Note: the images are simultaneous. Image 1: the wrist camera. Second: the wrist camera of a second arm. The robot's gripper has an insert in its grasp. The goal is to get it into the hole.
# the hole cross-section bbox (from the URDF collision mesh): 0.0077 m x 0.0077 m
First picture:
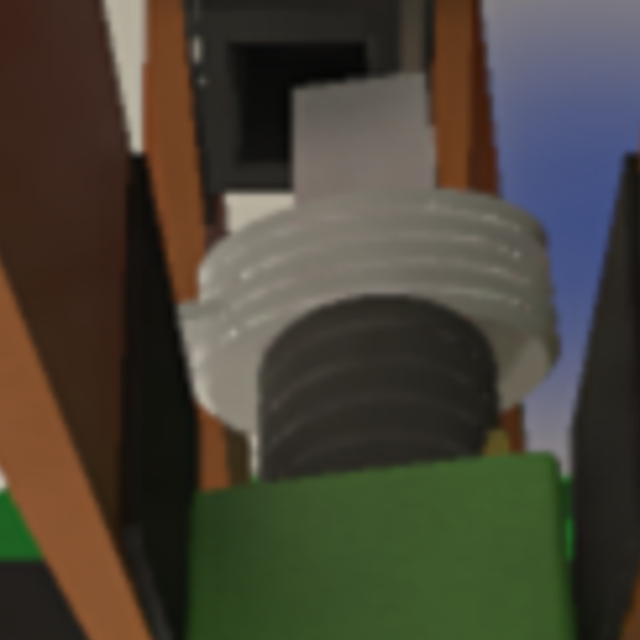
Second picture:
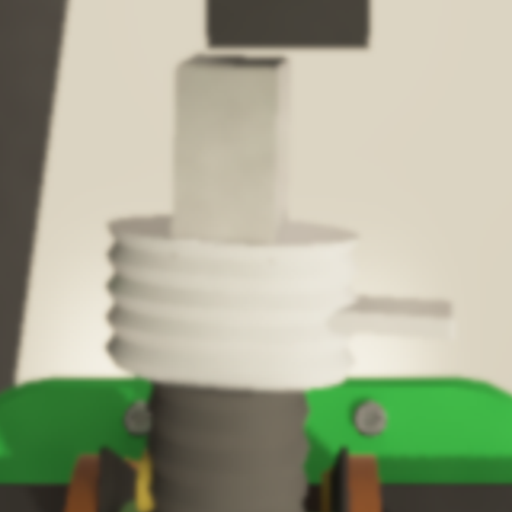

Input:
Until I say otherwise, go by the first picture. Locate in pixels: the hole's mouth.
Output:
(301, 105)
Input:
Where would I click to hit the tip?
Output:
(368, 136)
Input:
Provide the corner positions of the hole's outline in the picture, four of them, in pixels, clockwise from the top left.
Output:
(231, 42), (368, 43), (369, 165), (238, 165)
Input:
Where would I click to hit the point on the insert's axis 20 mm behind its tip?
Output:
(376, 344)
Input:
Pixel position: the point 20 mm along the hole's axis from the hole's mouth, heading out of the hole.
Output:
(292, 310)
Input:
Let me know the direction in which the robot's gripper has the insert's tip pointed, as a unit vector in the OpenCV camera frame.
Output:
[-0.03, -0.75, 0.66]
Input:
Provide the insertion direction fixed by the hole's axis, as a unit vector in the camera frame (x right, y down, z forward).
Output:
[-0.01, -0.75, 0.66]
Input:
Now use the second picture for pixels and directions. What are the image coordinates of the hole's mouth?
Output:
(288, 40)
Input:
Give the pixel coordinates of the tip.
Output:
(235, 60)
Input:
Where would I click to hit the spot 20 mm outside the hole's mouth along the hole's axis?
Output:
(288, 306)
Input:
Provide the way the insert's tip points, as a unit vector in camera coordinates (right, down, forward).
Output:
[0.03, -1.00, -0.07]
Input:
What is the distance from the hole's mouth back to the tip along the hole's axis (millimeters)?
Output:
1.3
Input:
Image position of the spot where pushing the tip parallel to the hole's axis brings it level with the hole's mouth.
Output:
(235, 42)
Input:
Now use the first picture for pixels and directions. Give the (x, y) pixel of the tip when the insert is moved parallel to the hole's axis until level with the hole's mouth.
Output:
(368, 124)
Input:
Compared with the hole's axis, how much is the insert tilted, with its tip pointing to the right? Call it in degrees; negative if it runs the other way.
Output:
-1
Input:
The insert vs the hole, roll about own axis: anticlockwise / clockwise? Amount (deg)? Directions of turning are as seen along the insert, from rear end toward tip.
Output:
7° anticlockwise
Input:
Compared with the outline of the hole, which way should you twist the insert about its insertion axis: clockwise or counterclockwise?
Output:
Twist it clockwise.
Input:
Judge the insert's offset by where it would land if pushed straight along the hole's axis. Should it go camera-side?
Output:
Yes.
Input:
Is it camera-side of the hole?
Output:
No.
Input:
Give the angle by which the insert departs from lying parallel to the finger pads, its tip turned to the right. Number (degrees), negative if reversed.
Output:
-1
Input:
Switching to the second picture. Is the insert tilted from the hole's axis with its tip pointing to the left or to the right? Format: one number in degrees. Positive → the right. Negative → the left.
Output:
1
